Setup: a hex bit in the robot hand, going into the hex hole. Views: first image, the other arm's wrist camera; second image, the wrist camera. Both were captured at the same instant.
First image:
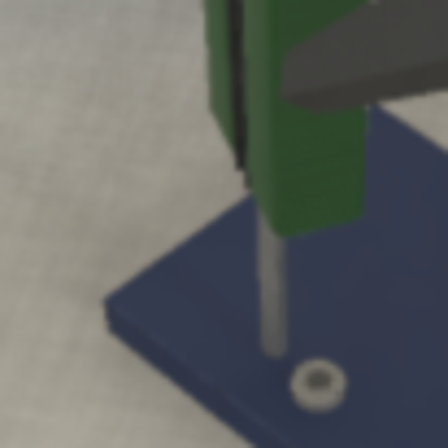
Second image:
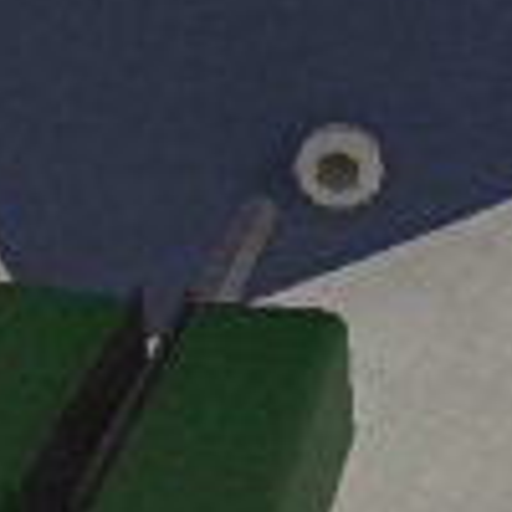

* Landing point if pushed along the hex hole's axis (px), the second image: (260, 209)
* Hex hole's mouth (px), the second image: (337, 171)
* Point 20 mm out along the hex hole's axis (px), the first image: (318, 287)
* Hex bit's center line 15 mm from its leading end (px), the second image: (225, 277)
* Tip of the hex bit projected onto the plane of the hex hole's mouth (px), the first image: (274, 350)
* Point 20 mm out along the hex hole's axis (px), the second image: (309, 266)
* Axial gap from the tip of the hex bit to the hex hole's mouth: 0.2 mm
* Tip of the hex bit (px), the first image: (274, 349)
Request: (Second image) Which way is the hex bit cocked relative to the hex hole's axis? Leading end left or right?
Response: Right
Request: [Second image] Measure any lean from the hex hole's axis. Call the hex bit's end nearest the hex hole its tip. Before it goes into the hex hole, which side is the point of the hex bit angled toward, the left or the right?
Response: It's angled toward the right.
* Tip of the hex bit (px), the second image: (259, 210)
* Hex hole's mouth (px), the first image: (318, 379)
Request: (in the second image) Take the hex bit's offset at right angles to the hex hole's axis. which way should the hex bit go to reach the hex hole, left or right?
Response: right
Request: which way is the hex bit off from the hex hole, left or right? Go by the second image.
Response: left
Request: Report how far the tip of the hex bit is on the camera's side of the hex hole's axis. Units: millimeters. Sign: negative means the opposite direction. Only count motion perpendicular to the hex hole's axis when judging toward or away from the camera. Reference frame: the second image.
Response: -6.6
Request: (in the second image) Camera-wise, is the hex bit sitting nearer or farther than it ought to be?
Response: farther
